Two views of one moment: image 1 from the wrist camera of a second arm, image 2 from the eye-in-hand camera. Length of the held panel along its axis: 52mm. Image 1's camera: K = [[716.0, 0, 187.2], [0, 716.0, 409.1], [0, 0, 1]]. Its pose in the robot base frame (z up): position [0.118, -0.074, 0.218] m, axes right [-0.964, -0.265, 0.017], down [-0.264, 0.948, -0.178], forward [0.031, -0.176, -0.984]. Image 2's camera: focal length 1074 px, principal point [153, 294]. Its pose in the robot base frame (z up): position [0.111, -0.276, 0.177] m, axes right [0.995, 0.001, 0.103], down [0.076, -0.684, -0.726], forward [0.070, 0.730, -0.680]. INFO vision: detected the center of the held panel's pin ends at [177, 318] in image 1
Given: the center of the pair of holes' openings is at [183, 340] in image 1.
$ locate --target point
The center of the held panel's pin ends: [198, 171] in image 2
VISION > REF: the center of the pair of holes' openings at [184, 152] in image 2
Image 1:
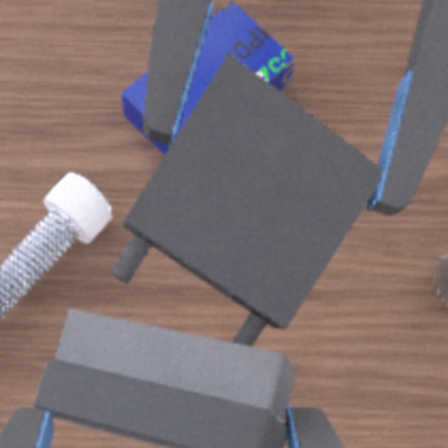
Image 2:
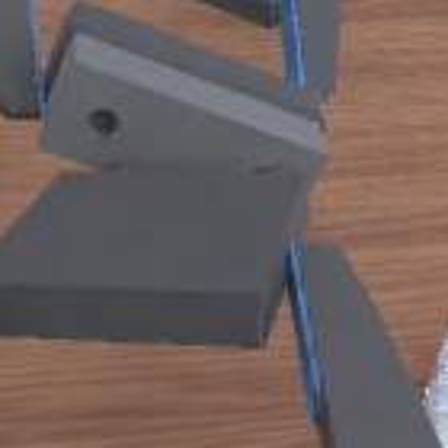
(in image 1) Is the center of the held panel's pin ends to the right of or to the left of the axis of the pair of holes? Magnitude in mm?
left, 2.5 mm
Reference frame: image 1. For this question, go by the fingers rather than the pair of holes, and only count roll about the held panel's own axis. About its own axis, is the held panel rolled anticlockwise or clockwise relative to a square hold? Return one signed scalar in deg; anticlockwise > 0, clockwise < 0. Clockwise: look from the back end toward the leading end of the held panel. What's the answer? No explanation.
6
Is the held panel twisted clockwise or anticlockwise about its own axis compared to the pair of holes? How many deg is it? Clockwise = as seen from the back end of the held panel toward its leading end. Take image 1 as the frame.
anticlockwise, 30°
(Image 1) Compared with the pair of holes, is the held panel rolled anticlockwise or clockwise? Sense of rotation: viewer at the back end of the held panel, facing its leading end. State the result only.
anticlockwise
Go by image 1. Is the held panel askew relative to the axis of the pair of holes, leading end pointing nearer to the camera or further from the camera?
further
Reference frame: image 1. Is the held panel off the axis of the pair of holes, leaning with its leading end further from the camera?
yes
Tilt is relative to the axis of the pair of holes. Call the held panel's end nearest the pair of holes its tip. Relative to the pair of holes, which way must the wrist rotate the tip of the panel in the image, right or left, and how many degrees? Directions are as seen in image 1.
Right, 17 degrees
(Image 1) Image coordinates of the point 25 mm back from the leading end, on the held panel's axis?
[237, 223]
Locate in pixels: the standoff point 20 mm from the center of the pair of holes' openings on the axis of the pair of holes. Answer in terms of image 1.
[206, 256]
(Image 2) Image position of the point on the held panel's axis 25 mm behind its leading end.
[161, 230]
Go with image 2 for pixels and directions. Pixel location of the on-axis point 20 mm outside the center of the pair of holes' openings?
[187, 214]
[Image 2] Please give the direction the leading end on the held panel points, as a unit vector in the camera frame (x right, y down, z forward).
[0.27, -0.47, 0.84]
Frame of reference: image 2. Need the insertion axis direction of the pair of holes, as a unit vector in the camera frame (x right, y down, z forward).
[-0.01, -0.62, 0.79]
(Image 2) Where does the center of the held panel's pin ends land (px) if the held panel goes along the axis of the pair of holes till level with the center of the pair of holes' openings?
[197, 157]
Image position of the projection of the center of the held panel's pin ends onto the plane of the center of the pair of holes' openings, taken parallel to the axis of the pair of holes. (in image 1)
[172, 338]
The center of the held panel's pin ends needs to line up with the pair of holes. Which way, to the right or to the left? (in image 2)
left
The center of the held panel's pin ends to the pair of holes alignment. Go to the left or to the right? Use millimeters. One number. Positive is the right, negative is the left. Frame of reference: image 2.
-2.4
